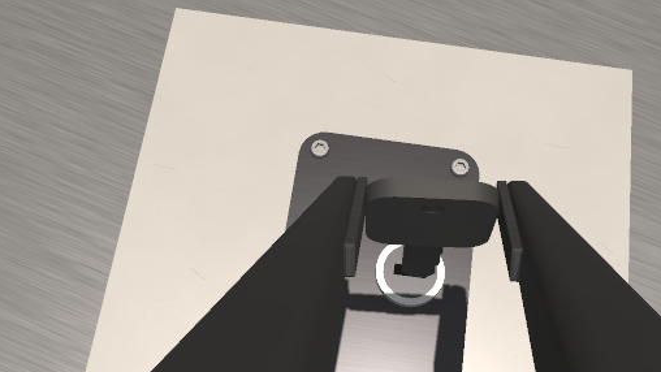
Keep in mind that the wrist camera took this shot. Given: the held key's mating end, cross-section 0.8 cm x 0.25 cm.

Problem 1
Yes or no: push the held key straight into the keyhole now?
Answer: No. Tilt the held key's upper end 4° down in the image, pivoting on its tip. Twist it 5° clockwise, as seen from its upper end. Shift the held key 1 mm right and 9 mm up in the image. Then slide it straight in.
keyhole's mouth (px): (410, 271)
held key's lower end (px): (420, 271)
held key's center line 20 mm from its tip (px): (425, 238)
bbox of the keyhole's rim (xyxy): [393, 263, 427, 278]
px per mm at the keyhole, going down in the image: 3.8
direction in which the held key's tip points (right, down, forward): [-0.03, 0.42, 0.91]
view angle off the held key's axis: 19°
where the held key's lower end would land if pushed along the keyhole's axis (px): (408, 305)
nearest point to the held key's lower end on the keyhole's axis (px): (422, 232)
